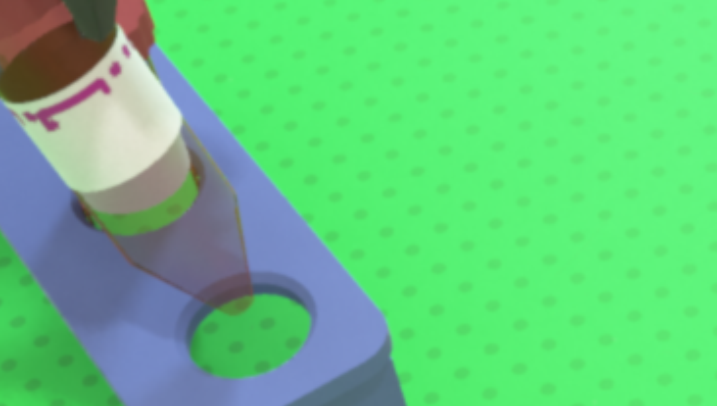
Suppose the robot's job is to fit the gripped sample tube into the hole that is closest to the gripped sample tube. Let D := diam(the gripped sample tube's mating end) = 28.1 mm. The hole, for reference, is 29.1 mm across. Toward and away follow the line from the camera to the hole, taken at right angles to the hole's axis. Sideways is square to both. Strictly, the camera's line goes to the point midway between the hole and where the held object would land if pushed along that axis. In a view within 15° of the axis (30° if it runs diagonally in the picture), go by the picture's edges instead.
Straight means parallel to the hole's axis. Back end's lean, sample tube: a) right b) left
b
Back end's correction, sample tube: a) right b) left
a
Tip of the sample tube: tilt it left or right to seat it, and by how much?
Left by 12.9°
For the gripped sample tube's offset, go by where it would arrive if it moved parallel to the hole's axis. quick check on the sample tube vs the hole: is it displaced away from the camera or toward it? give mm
away from the camera, 1.1 mm
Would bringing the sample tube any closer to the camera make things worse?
No
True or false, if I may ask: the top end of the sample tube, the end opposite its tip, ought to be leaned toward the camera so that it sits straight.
True
